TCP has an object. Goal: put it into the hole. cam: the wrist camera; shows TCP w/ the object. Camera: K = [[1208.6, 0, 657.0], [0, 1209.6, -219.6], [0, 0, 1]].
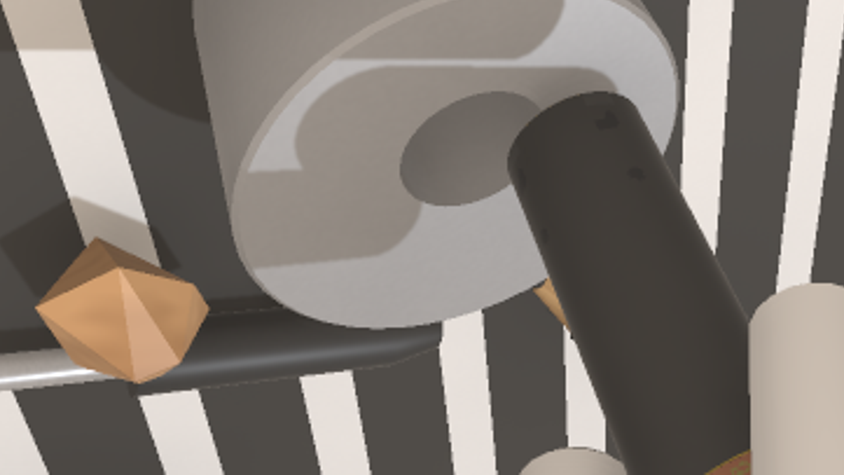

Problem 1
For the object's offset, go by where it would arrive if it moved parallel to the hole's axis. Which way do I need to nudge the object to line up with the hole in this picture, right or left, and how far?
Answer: Left, 9 mm
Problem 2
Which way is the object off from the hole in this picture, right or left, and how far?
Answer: Right, 9 mm
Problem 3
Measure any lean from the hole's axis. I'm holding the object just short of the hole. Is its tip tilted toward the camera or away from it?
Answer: Toward the camera.
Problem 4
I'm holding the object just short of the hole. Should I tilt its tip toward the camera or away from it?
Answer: Away from the camera.
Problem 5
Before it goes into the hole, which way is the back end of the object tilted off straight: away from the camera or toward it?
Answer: The back end is tilted 2.2° away from the camera.
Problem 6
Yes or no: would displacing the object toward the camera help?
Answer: Yes
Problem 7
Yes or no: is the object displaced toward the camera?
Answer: No
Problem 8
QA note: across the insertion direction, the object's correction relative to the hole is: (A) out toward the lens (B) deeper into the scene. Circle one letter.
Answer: A
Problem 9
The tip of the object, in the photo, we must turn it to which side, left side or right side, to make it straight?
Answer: left
